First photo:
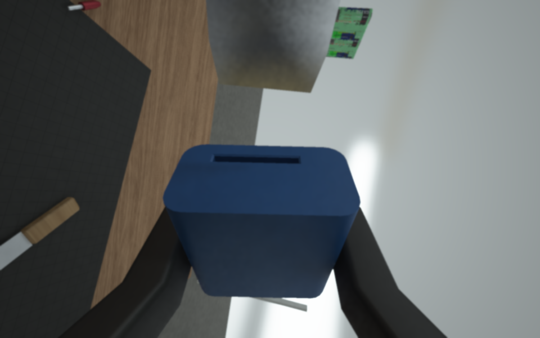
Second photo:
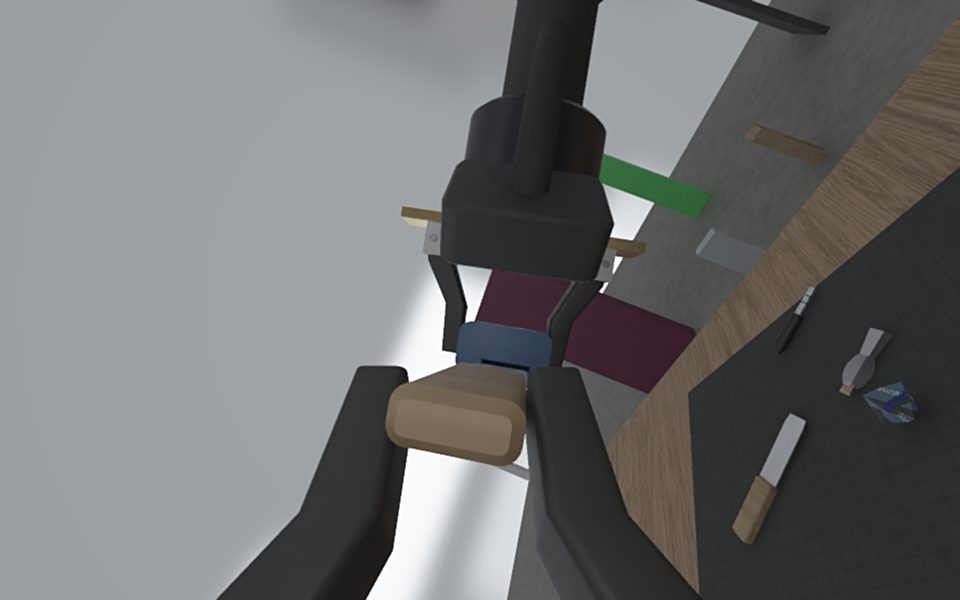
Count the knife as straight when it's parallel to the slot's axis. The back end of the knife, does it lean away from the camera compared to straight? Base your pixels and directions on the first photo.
No
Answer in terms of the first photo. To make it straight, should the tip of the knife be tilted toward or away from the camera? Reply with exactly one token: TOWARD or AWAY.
TOWARD
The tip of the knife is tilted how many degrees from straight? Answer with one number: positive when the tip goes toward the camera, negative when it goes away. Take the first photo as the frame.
-2°
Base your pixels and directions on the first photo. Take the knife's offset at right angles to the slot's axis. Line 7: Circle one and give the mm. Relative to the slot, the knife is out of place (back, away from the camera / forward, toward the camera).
Forward, toward the camera, 1.1 mm
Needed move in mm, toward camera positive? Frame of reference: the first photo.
-1.1 mm
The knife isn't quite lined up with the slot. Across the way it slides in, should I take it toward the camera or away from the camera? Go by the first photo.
away
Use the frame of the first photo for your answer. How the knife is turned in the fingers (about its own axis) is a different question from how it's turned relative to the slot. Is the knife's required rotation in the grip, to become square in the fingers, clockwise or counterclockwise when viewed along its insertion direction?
Counterclockwise
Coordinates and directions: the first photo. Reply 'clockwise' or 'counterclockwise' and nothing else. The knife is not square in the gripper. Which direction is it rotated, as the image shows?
clockwise
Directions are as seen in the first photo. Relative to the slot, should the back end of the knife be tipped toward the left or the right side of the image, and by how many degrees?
Toward the left side, 4 degrees
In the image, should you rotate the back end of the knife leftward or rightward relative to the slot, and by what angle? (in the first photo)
Leftward, 4°
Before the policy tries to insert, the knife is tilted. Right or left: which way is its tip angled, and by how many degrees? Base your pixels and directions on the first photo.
Left, 4 degrees
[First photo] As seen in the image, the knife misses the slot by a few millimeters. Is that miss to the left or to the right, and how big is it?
To the right, 2.4 mm
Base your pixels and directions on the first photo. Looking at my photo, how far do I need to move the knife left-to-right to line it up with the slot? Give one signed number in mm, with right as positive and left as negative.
-2.4 mm
